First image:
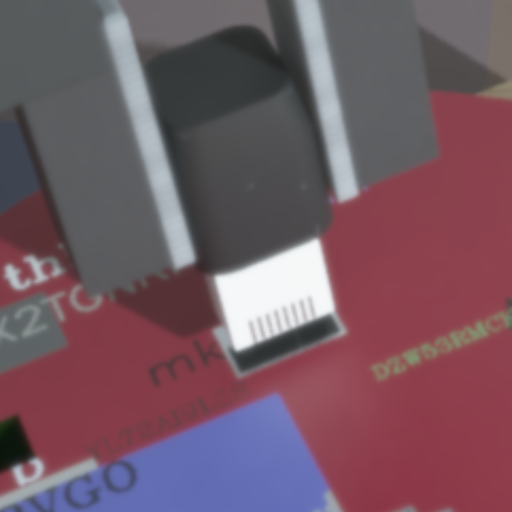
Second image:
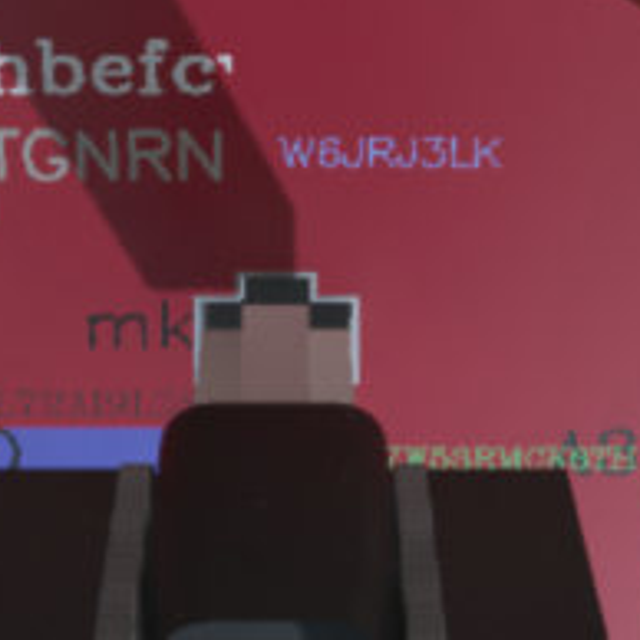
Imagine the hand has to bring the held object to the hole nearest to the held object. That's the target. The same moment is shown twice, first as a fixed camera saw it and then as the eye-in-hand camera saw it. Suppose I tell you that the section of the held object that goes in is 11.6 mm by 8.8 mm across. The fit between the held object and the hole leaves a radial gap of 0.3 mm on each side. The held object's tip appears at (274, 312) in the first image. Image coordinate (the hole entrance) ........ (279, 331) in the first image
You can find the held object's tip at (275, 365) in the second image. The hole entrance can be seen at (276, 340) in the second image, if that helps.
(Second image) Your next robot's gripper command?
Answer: It's lined up and straight, so push it straight in.
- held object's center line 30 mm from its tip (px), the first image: (224, 115)
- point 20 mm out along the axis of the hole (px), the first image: (247, 206)
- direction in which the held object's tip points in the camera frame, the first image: [0.17, 0.70, 0.69]
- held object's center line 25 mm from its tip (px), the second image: (272, 584)
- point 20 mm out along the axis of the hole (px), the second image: (273, 499)
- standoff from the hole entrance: 3.4 mm
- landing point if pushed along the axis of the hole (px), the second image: (276, 341)
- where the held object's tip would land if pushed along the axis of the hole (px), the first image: (279, 332)
